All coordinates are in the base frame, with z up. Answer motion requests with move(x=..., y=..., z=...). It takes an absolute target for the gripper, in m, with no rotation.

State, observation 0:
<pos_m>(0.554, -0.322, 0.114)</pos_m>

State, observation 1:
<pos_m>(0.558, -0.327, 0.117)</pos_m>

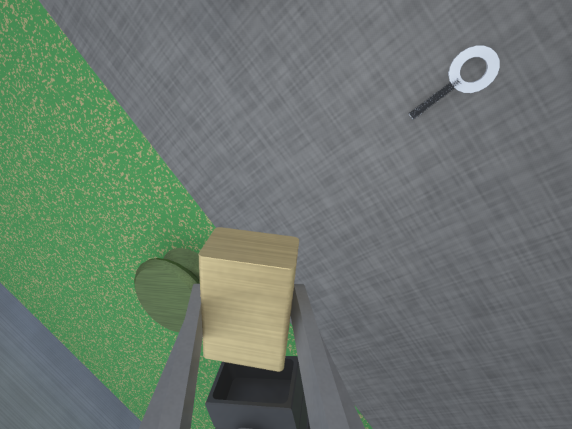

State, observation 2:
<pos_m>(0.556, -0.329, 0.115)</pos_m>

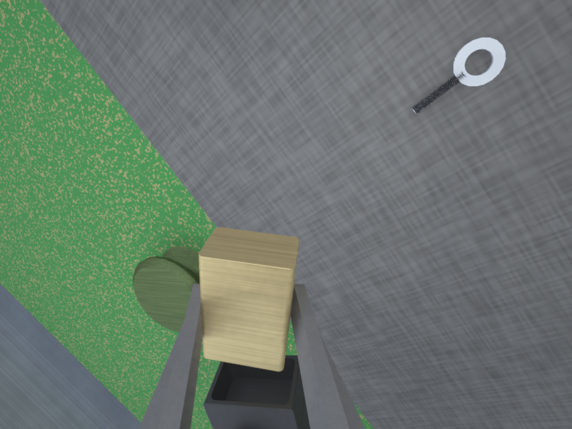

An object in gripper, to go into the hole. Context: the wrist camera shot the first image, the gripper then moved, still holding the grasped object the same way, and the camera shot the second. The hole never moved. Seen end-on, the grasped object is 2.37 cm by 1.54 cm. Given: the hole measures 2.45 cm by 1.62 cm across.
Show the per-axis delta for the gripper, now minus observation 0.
(0.002, -0.007, 0.001)

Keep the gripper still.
move(x=0.556, y=-0.329, z=0.115)
